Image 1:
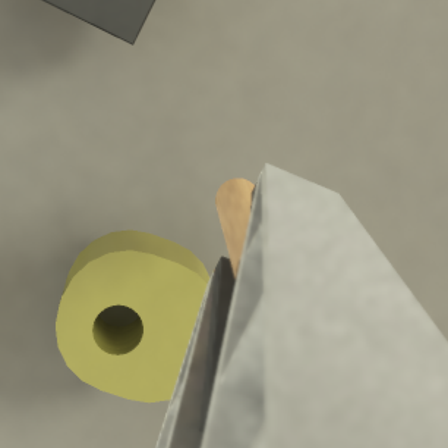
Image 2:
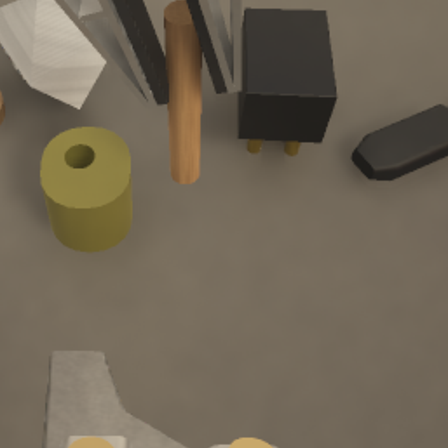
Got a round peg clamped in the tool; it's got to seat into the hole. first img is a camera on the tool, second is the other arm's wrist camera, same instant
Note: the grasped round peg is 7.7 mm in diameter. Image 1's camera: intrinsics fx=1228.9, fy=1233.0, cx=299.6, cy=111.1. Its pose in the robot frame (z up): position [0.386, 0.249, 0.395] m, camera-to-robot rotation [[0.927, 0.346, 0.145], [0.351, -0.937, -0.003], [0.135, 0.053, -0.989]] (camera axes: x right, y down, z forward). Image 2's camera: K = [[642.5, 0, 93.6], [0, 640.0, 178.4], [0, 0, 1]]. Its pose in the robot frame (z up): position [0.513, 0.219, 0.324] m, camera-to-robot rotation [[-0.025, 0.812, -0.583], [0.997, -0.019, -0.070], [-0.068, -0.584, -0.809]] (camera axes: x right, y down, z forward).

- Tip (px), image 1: (237, 200)
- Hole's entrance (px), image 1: (118, 330)
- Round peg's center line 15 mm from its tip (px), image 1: (243, 216)
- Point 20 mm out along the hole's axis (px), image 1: (116, 358)
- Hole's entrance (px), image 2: (79, 156)
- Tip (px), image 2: (185, 172)
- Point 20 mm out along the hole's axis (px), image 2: (73, 109)
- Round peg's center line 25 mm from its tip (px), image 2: (184, 109)
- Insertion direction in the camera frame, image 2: [0.07, 0.58, 0.81]
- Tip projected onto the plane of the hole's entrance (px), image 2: (184, 186)
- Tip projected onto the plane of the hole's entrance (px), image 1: (234, 195)
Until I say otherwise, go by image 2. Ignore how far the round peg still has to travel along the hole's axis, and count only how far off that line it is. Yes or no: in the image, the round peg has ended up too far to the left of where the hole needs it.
No
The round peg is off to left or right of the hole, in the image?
Right
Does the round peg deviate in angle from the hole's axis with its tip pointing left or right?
Right
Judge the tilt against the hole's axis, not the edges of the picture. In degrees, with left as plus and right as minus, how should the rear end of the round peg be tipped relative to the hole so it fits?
-3°
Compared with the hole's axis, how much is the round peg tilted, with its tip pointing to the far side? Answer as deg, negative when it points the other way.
0
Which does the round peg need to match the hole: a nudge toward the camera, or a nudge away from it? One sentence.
It needs a nudge away from the camera.
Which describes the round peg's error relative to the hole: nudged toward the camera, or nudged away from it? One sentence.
It's nudged toward the camera.
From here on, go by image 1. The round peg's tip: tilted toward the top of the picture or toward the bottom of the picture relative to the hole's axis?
Up
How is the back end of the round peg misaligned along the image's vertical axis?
Tilted down
